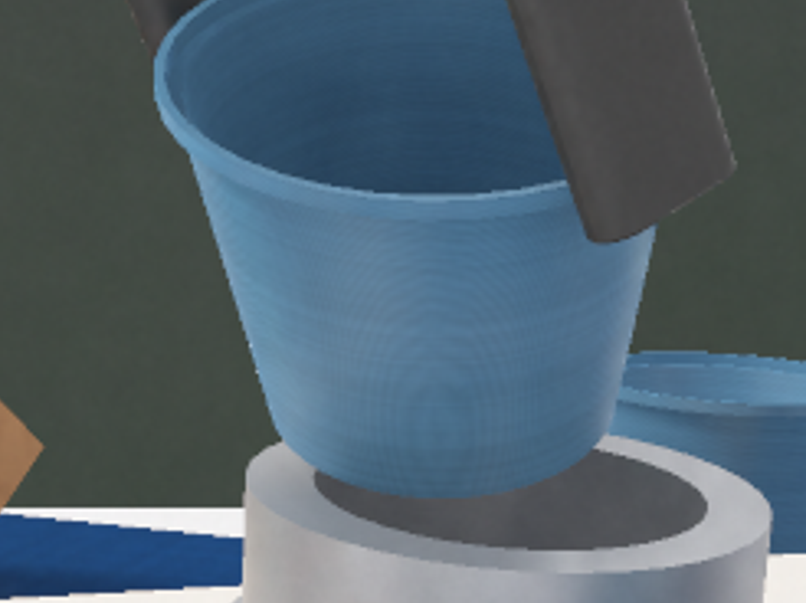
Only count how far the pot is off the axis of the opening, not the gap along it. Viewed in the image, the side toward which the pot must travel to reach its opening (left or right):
Right

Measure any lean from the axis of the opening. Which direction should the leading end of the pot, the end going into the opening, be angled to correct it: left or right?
left

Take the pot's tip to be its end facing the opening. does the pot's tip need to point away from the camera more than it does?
no

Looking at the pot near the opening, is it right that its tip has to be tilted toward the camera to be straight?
Yes

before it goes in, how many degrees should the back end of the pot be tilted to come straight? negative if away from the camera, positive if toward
-19.6°

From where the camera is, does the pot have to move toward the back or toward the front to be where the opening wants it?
front
